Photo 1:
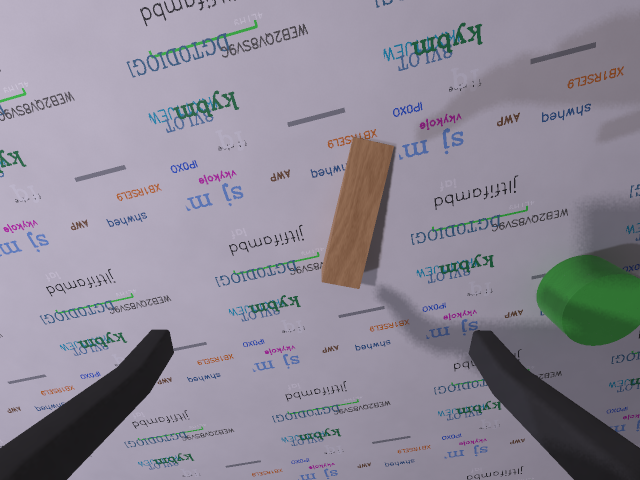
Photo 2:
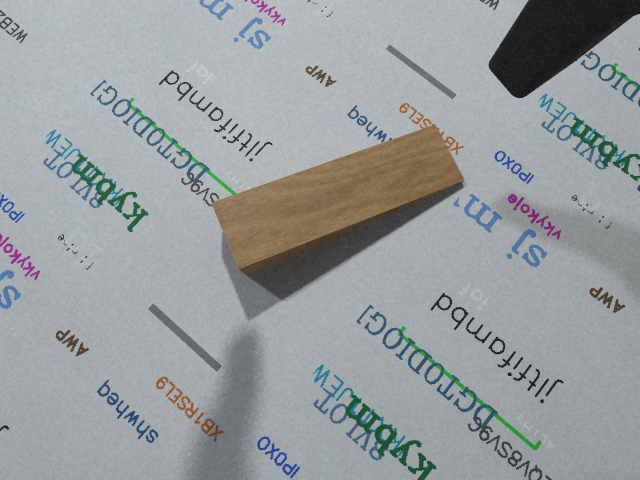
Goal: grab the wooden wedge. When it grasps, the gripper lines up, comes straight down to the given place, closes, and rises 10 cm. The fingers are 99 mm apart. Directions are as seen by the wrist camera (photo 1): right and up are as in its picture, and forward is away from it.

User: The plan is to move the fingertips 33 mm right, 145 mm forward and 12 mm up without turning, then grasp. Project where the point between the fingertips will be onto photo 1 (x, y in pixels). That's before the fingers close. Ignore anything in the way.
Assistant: [363, 269]

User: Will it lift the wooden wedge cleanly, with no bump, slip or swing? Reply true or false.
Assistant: true

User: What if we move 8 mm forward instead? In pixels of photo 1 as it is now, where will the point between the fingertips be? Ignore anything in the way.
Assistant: [321, 335]

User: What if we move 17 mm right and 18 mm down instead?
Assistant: [372, 397]

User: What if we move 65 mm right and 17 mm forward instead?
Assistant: [491, 329]

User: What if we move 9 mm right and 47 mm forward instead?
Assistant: [340, 312]
